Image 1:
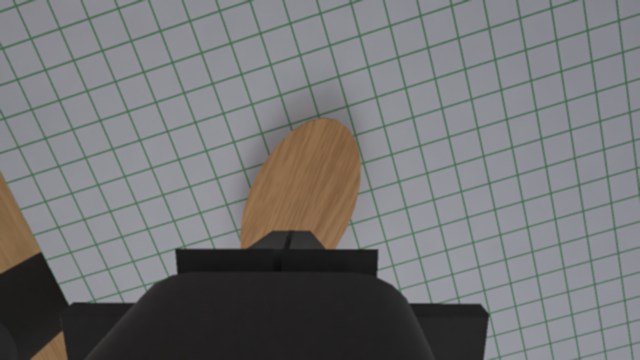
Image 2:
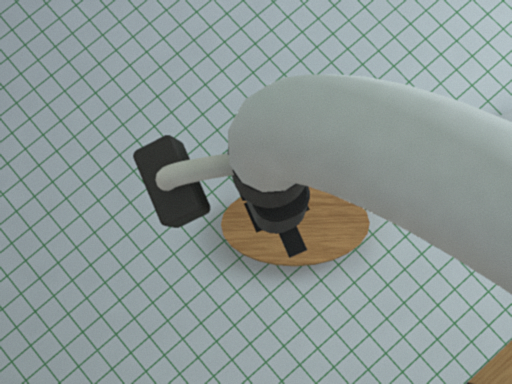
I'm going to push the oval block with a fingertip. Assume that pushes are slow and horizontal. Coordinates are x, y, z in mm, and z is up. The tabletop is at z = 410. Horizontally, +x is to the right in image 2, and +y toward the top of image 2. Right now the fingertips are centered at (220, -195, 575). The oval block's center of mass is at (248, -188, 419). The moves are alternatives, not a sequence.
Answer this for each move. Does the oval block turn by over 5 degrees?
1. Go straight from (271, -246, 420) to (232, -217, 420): Yes.
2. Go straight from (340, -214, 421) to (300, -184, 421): Yes.
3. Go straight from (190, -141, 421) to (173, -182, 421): Yes.
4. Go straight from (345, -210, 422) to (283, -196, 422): No.
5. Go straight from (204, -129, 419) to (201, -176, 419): Yes.
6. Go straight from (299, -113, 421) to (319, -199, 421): Yes.
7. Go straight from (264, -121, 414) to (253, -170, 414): No.
